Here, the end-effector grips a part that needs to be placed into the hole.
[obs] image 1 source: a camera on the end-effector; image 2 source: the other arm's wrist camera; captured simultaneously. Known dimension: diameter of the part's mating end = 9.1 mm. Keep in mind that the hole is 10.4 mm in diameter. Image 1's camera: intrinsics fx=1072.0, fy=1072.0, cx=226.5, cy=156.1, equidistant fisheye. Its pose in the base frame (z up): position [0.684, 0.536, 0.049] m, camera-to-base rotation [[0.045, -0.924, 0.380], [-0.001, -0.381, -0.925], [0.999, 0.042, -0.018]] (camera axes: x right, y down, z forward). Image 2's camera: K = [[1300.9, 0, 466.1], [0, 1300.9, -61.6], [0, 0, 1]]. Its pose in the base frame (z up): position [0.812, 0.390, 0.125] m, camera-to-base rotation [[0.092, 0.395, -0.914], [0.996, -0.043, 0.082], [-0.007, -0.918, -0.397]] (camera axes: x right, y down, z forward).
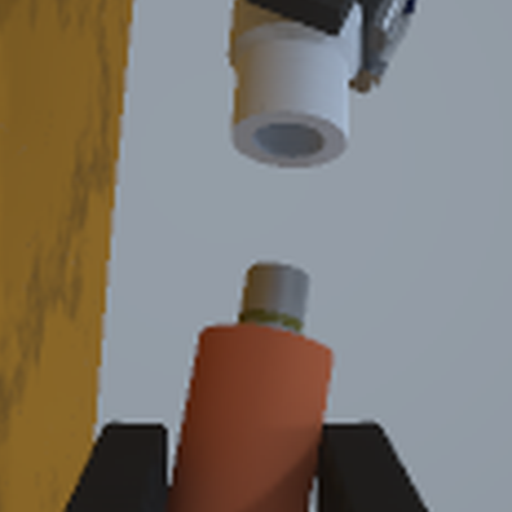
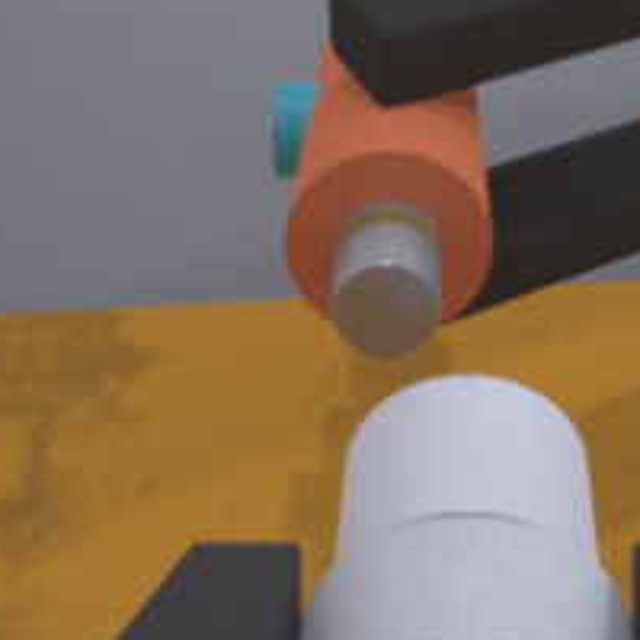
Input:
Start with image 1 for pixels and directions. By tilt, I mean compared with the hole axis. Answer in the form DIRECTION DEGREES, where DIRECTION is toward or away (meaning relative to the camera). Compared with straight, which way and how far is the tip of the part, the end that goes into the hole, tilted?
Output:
toward 2

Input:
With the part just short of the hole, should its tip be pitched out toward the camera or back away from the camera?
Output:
Back away from the camera

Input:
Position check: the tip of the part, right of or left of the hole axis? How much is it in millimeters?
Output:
0 mm

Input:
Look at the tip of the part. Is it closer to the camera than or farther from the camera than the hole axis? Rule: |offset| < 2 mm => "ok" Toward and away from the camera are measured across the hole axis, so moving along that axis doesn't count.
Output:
Farther

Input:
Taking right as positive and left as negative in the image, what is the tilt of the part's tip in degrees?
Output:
6°

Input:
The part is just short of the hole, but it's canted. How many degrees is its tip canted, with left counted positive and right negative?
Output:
-6°

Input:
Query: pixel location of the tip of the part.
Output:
(279, 274)

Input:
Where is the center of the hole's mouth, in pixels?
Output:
(289, 140)

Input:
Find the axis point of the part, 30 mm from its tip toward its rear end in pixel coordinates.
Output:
(242, 482)

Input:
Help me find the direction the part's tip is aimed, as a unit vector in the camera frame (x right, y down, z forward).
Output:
[0.18, -0.89, 0.43]

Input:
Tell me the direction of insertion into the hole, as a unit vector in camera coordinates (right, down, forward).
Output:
[0.08, -0.88, 0.46]

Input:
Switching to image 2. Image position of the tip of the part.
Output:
(385, 312)

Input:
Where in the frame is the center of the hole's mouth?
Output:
(466, 473)

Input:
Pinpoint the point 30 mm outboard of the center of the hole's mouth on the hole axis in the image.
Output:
(466, 227)

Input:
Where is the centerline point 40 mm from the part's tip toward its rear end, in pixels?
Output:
(394, 116)

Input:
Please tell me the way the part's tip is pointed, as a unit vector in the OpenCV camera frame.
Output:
[0.03, 0.27, -0.96]

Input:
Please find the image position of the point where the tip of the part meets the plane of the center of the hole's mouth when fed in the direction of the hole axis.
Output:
(370, 473)

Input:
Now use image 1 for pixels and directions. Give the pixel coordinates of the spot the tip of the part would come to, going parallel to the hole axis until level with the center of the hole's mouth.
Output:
(286, 162)

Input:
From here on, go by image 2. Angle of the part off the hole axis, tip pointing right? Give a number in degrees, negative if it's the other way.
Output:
2

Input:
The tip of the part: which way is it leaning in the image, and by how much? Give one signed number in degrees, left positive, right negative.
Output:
-2°
